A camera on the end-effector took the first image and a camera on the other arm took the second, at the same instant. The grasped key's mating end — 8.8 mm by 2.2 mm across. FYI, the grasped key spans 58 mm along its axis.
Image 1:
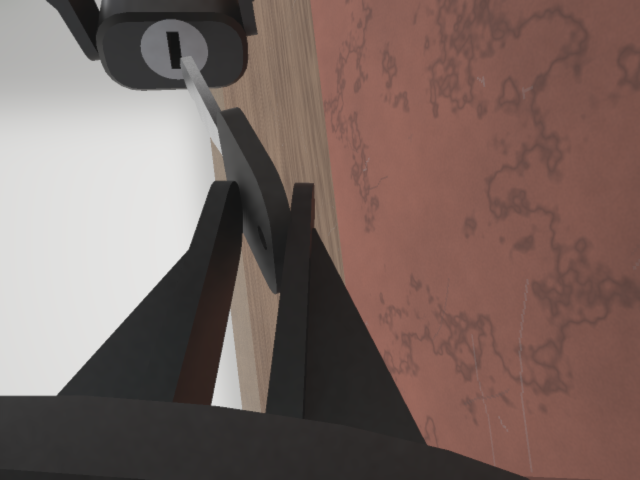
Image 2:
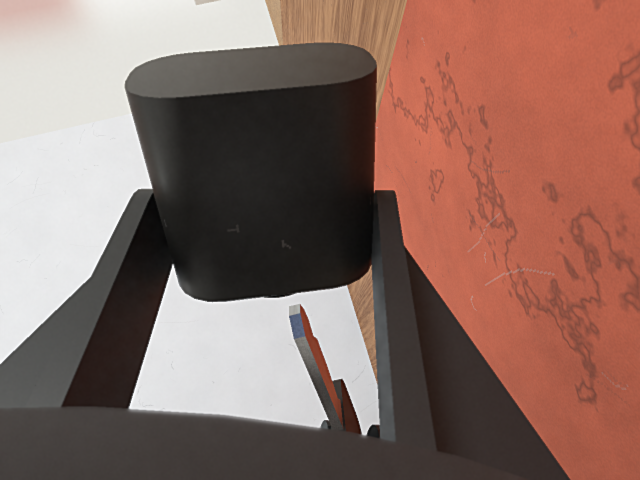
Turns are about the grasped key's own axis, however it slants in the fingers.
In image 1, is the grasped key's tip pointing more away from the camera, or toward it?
Away
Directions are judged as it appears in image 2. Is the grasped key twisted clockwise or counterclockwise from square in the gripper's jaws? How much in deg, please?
1 deg counterclockwise
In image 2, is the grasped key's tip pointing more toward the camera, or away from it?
Toward
